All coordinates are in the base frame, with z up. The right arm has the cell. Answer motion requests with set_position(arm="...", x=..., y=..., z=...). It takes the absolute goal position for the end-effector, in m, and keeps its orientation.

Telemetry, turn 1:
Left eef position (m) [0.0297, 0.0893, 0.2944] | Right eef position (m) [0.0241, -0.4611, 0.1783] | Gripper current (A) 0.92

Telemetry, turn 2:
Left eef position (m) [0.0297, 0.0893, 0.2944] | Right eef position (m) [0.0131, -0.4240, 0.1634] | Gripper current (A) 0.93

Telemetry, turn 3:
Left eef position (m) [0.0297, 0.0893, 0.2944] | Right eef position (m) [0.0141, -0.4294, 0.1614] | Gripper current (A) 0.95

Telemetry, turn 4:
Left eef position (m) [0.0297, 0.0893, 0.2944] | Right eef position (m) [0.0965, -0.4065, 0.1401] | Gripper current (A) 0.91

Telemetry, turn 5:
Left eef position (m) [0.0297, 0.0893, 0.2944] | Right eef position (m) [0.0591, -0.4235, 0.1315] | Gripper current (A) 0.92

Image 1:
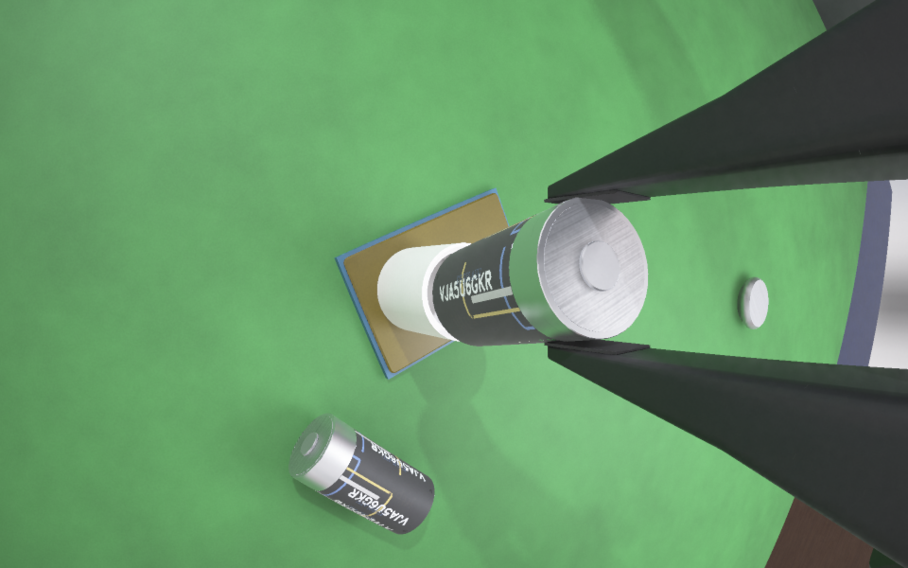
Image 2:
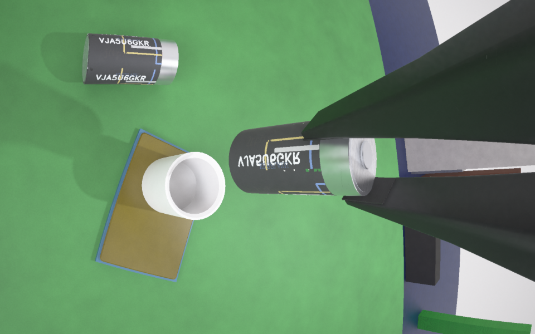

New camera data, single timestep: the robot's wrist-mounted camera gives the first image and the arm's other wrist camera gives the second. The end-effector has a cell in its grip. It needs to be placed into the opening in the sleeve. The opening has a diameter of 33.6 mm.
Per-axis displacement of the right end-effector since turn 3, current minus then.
[0.0450, 0.0059, -0.0299]
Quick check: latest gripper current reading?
0.92 A
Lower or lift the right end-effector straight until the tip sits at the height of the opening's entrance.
set_position(arm="right", x=0.0591, y=-0.4235, z=0.0955)
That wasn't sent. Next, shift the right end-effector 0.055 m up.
set_position(arm="right", x=0.0591, y=-0.4235, z=0.1865)
